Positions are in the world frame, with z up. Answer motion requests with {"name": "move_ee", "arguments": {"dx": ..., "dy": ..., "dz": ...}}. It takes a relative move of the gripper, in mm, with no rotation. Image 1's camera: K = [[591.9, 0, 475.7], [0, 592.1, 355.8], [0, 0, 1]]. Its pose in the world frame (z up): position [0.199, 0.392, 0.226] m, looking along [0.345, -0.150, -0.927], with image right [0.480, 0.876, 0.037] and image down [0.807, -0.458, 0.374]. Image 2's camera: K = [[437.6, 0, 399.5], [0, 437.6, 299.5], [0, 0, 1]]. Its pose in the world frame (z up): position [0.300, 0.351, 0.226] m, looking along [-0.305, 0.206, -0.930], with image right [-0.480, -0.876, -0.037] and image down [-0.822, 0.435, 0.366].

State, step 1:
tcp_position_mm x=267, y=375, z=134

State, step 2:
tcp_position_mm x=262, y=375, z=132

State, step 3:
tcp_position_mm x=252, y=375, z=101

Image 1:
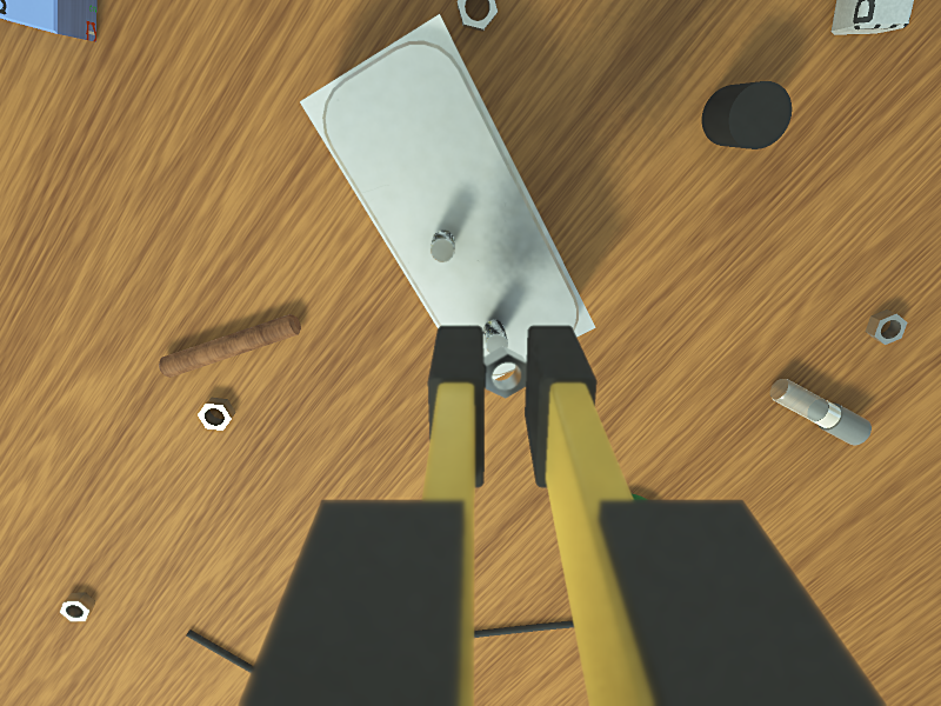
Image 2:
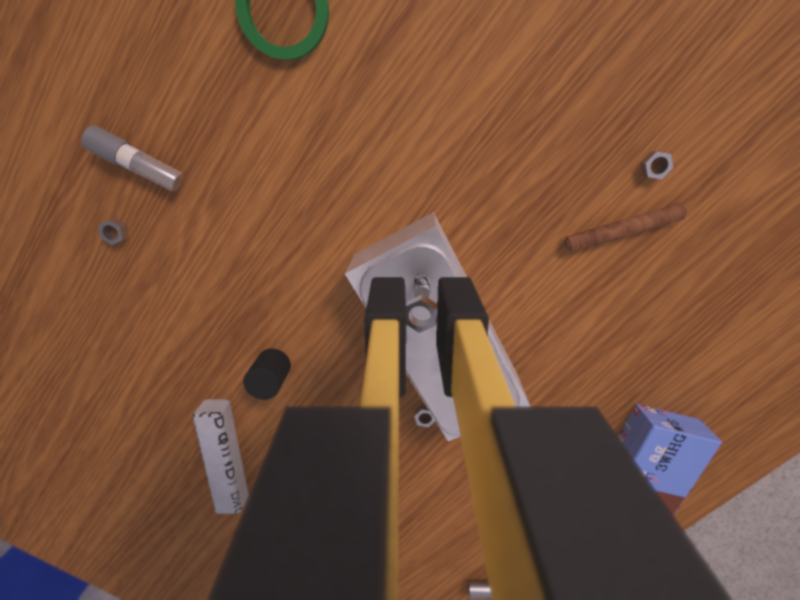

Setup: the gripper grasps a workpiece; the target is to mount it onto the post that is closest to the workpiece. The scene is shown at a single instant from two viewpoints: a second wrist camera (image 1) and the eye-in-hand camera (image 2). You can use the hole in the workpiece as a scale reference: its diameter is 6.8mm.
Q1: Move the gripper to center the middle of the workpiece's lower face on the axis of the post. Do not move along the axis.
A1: {"name": "move_ee", "arguments": {"dx": 0, "dy": 0, "dz": 0}}
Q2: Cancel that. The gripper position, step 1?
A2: x=267, y=375, z=134
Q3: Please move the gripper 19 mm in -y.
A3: {"name": "move_ee", "arguments": {"dx": 0, "dy": -19, "dz": 0}}
